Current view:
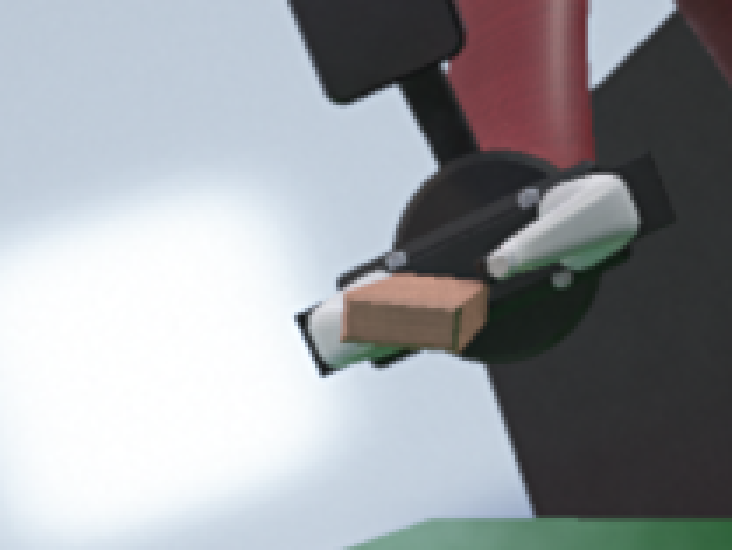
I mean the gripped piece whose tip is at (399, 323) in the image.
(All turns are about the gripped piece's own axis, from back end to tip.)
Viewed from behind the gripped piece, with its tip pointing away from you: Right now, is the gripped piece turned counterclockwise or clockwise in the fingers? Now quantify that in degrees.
Counterclockwise, 29.2 deg
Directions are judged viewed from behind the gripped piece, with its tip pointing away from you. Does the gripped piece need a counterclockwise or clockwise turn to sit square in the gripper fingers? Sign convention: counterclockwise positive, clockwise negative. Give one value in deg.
-29.2
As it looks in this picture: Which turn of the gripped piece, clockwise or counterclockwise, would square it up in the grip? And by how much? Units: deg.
Counterclockwise, 29.2 deg
